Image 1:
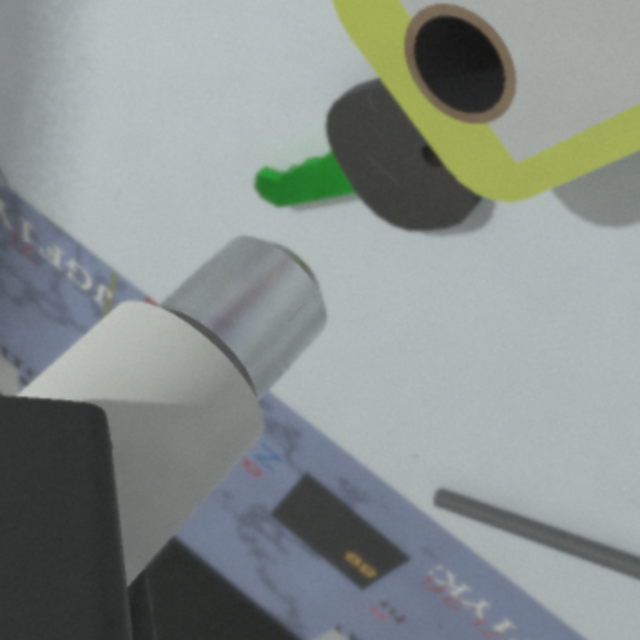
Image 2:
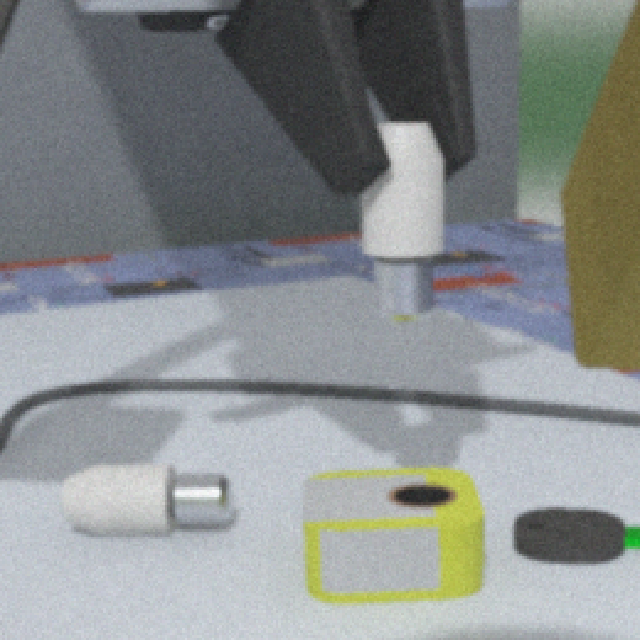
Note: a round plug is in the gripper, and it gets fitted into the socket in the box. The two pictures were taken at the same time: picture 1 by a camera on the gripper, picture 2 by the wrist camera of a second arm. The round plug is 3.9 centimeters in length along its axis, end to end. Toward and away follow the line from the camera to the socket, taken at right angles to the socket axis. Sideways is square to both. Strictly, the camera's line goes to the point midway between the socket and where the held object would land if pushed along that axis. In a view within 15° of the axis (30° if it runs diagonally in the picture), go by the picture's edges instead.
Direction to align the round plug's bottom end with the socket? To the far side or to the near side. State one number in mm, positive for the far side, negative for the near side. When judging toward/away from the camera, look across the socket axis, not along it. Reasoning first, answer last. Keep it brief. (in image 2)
Image 2: tip at x=404, y=317, socket at x=422, y=495
Image 1: tip at x=285, y=276, socket at x=458, y=66
Let g be the gap along the axis, d the offset away from image 2's camera, and s the offset to the right in image 2
s ≈ -3.3 mm
In image 2 it looks 37.3 mm out along the axis: 0.94 g + 0.35 d = 37.3
In image 1 it looks 3.0 mm across the axis (down is positive): 0.98 d - 0.22 s = 3.0
Solving: g = 38.8 mm, d = 2.3 mm
Answer: -2.3

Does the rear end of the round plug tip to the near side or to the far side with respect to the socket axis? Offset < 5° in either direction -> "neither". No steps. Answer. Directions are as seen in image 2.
neither
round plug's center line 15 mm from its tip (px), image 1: x=179, y=383
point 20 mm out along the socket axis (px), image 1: x=363, y=157
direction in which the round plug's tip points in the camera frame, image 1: [0.52, -0.65, 0.56]
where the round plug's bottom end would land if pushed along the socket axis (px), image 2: x=407, y=492
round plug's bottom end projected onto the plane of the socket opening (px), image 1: x=488, y=74
